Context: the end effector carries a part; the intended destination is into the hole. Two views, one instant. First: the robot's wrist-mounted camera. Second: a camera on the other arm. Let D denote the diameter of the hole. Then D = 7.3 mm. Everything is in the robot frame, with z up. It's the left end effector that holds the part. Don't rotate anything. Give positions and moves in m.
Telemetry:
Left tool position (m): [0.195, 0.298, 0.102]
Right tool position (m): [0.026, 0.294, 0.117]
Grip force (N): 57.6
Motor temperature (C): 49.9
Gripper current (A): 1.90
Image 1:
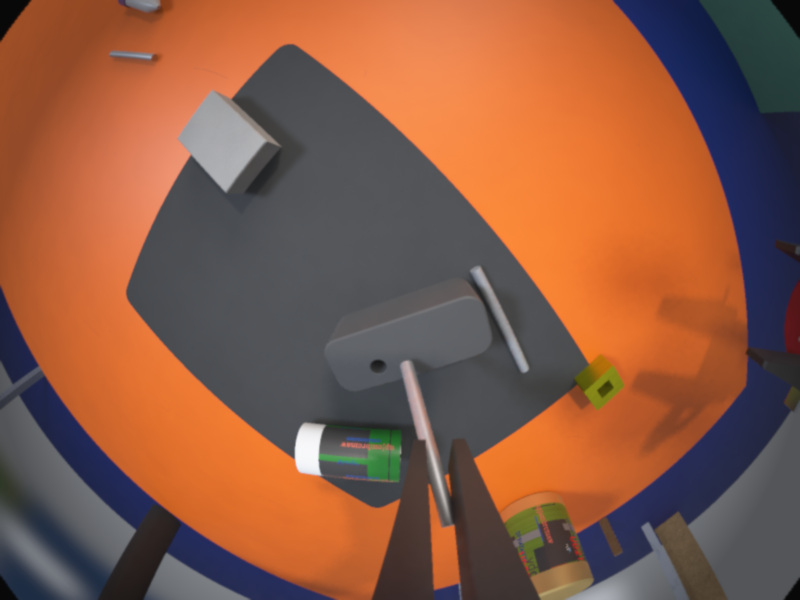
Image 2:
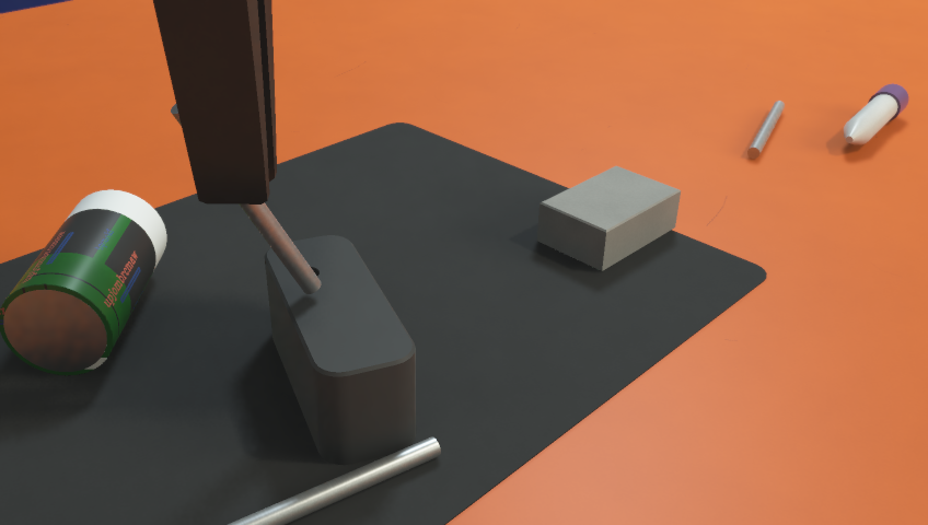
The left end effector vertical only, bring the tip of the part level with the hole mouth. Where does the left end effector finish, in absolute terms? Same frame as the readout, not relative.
[0.195, 0.298, 0.099]
